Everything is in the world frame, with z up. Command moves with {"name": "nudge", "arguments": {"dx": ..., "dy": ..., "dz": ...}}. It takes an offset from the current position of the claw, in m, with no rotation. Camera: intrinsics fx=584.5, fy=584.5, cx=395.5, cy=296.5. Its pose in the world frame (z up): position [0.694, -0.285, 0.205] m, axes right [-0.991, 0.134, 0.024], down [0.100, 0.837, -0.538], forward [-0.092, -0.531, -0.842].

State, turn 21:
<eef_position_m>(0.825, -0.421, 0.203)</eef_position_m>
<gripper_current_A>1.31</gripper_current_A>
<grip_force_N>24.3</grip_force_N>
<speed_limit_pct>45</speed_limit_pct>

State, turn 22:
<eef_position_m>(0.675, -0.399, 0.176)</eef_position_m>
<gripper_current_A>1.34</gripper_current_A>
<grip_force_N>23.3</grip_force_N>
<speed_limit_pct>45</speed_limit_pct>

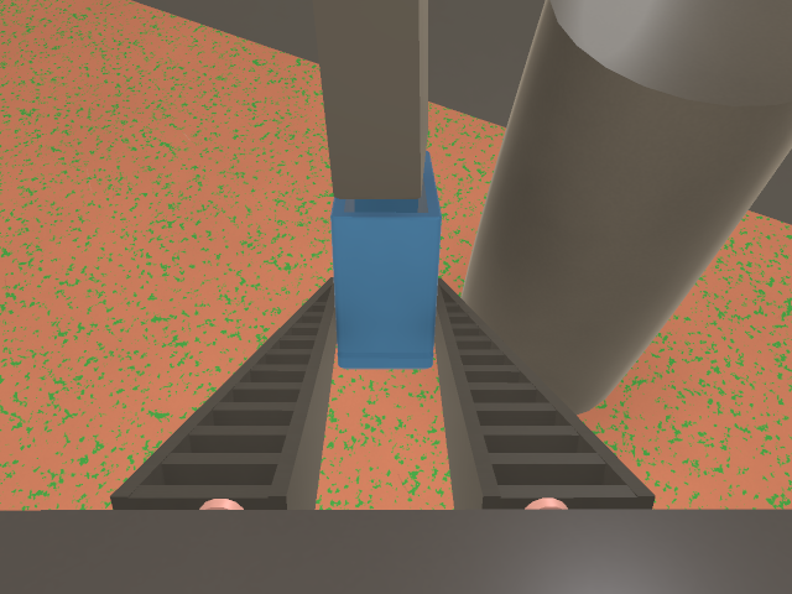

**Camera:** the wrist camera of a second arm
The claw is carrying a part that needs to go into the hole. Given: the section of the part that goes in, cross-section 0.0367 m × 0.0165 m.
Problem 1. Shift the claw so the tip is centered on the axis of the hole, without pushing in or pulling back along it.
{"name": "nudge", "arguments": {"dx": -0.001, "dy": -0.006, "dz": -0.003}}

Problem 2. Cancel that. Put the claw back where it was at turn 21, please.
{"name": "nudge", "arguments": {"dx": 0.150, "dy": -0.022, "dz": 0.027}}

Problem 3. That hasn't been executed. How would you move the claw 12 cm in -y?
{"name": "nudge", "arguments": {"dx": 0.000, "dy": -0.120, "dz": 0.000}}
